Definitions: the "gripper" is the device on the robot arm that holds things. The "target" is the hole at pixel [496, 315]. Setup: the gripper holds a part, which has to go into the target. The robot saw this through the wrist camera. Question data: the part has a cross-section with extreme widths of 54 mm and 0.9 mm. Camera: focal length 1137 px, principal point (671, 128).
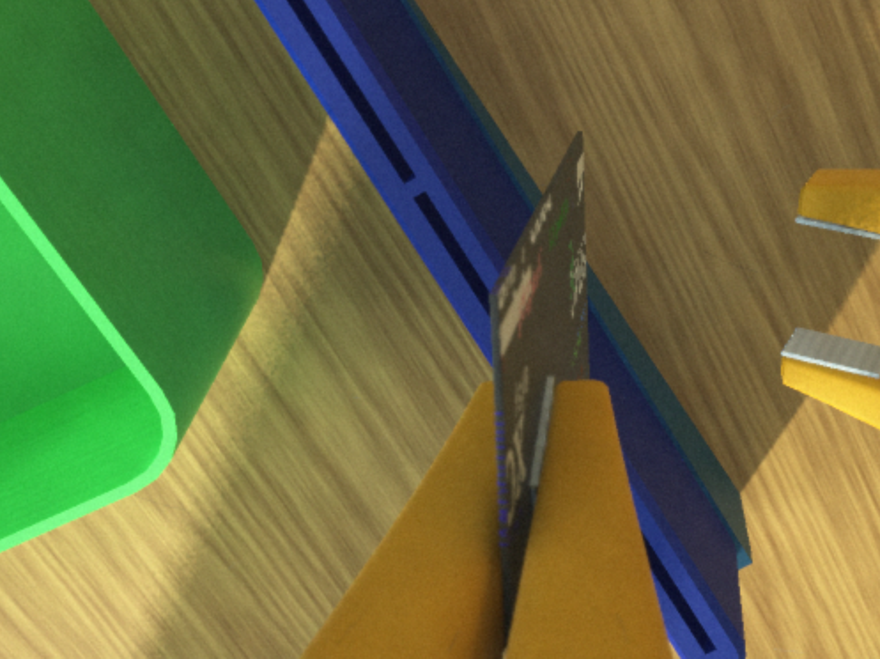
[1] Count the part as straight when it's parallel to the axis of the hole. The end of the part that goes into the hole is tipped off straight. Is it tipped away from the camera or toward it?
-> away
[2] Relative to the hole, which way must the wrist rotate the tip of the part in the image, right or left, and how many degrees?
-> Left, 2.4 degrees
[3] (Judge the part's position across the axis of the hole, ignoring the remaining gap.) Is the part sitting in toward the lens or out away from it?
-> in
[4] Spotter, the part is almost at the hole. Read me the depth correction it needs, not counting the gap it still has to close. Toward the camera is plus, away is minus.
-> -18 mm
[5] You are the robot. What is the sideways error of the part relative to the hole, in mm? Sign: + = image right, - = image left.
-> +14 mm
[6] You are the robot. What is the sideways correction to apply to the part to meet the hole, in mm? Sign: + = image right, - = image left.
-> -14 mm
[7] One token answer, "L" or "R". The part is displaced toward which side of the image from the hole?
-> R
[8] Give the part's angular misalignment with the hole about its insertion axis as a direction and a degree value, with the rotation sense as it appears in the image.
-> clockwise 28.2 deg
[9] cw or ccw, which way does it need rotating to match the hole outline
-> ccw
